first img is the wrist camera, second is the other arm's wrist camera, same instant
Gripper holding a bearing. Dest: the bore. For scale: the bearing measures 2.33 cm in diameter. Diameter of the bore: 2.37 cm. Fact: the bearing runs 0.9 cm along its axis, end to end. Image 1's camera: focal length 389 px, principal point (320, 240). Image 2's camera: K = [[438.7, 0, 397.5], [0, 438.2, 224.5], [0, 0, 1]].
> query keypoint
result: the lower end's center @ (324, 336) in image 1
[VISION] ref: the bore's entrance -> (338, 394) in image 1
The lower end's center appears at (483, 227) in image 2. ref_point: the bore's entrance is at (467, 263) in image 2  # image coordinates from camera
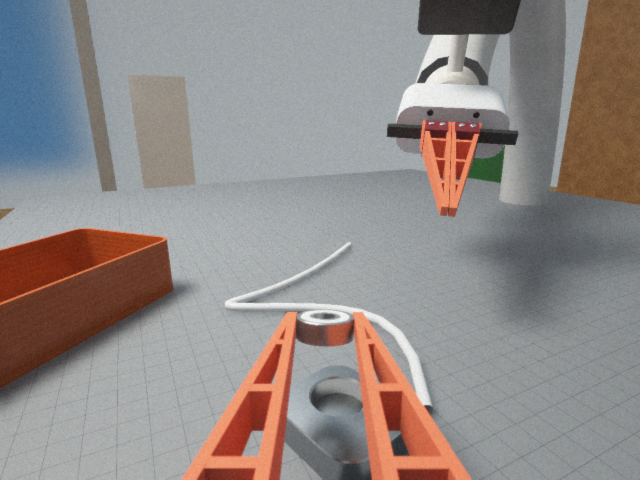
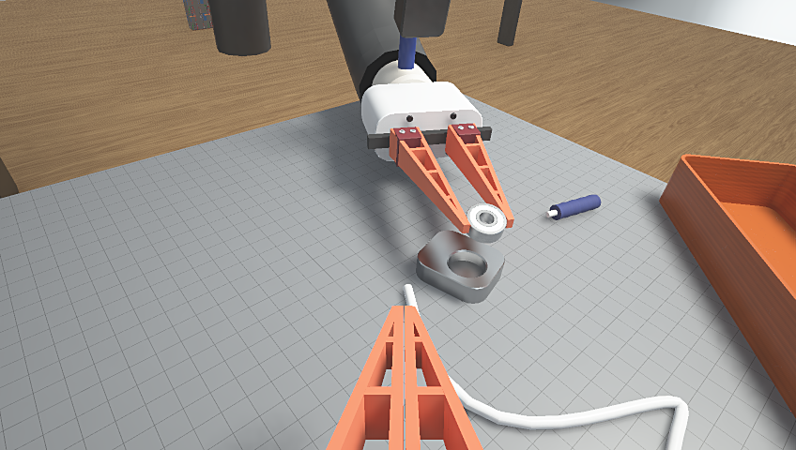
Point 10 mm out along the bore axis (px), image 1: (338, 374)
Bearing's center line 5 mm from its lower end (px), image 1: (325, 324)
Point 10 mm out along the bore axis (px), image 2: (469, 251)
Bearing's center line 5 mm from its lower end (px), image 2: (485, 222)
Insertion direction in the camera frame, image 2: [-0.05, 0.79, 0.62]
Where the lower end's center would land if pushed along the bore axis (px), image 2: (475, 262)
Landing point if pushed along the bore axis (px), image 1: (325, 395)

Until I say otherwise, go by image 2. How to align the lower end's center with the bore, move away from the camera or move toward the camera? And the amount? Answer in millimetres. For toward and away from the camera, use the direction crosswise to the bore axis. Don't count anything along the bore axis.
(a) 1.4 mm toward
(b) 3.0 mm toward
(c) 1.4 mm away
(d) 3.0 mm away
b

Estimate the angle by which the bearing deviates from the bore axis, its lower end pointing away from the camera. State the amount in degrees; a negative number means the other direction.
12
